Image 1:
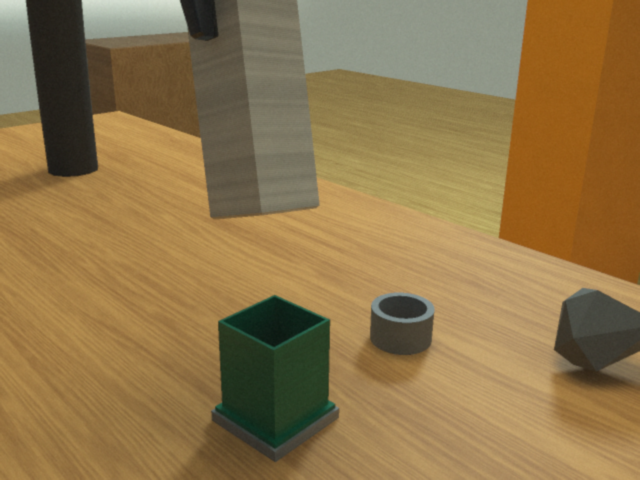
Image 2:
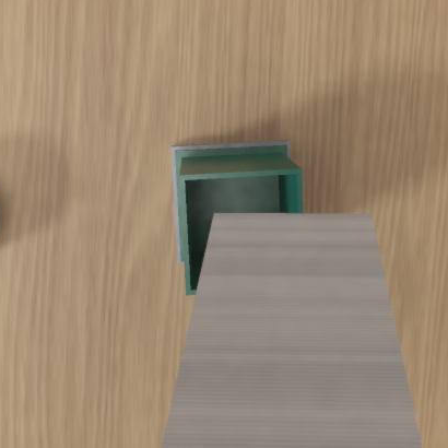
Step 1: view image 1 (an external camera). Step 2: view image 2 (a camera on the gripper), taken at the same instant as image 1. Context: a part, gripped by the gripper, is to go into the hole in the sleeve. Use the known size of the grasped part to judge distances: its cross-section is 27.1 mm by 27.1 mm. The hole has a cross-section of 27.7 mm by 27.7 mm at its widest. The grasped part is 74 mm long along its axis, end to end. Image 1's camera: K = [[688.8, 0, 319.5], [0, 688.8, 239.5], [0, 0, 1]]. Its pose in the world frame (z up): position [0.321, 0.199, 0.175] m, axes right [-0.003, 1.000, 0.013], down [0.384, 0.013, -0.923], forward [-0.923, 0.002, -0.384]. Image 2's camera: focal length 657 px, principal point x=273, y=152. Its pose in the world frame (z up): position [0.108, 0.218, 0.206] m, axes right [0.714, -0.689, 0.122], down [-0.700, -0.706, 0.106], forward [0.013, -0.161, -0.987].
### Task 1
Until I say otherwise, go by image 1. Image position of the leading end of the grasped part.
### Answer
x=265, y=214
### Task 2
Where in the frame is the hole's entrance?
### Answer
x=274, y=320
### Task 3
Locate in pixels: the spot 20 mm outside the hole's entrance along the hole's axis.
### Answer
x=273, y=272
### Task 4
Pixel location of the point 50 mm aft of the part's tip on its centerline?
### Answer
x=248, y=69
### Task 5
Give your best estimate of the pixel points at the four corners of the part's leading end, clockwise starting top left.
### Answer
x=214, y=219, x=268, y=212, x=316, y=208, x=262, y=215
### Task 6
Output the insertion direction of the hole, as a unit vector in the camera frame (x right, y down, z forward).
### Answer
[-0.01, 0.92, 0.38]
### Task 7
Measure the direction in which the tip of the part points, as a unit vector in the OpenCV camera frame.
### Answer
[0.11, 0.99, 0.07]
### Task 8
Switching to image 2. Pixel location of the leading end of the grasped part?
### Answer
x=292, y=275
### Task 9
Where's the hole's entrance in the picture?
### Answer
x=243, y=232
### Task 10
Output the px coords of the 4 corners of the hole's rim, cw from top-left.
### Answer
x=184, y=180, x=297, y=173, x=300, y=282, x=190, y=290
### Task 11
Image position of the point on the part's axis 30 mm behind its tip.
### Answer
x=291, y=400
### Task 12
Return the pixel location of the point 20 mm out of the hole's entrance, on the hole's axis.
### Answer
x=251, y=252
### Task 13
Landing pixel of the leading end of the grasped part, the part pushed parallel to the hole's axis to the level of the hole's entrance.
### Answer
x=265, y=223
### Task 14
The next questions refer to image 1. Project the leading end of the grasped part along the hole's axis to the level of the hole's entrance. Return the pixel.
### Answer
x=267, y=327
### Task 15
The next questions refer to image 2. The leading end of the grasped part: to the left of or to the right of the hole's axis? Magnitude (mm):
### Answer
right, 5.3 mm
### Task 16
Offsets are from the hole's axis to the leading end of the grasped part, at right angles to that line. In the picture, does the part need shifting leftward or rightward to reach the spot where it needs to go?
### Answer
It needs shifting leftward.
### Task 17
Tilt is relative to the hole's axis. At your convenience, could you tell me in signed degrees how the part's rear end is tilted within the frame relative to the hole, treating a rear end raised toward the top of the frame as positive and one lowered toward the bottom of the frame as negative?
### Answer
-18°
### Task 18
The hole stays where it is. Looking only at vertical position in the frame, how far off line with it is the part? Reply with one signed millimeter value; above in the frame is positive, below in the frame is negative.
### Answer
+2.1 mm
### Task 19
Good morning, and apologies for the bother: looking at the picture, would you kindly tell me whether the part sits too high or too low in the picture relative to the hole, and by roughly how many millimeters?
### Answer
Too high, by 2.1 mm
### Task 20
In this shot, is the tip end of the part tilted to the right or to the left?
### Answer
It's tilted to the right.
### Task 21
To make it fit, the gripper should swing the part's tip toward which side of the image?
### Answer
Left
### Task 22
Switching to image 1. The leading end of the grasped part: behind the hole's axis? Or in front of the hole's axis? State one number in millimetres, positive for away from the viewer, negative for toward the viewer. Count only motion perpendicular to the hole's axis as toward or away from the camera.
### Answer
-5.1
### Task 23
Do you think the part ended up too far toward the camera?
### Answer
Yes
